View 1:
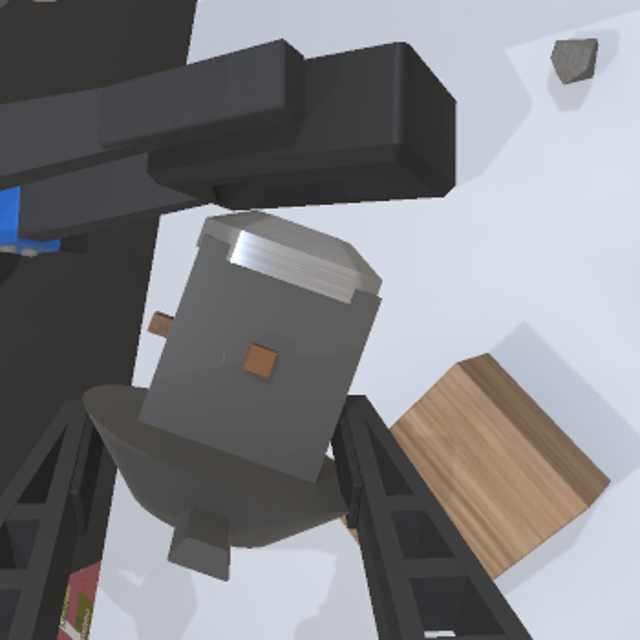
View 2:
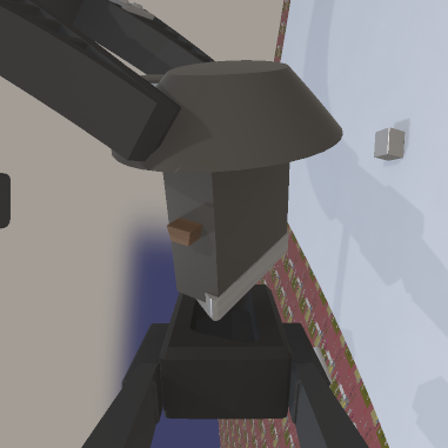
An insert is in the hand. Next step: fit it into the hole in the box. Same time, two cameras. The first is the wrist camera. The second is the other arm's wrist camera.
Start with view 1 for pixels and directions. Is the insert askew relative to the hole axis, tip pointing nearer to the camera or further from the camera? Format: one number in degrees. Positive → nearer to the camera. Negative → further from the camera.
8
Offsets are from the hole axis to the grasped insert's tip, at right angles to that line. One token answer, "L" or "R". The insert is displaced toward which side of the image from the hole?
R
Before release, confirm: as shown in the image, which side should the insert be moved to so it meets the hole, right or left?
Left
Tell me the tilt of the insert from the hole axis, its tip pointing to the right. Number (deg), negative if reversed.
17
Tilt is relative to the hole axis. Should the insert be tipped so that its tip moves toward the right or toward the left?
Its tip should move toward the left.
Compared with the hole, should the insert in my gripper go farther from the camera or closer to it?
It should go closer to the camera.
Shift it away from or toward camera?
Toward
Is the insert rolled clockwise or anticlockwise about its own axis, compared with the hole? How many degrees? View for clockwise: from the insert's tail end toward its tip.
clockwise, 34 degrees
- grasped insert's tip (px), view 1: [304, 226]
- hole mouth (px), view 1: [294, 190]
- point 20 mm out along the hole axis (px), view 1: [289, 296]
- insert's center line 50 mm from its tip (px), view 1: [216, 471]
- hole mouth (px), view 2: [223, 310]
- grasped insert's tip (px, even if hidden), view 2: [236, 287]
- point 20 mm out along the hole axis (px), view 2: [222, 239]
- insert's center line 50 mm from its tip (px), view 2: [231, 102]
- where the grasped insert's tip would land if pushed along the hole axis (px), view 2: [236, 309]
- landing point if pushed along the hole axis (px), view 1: [306, 194]
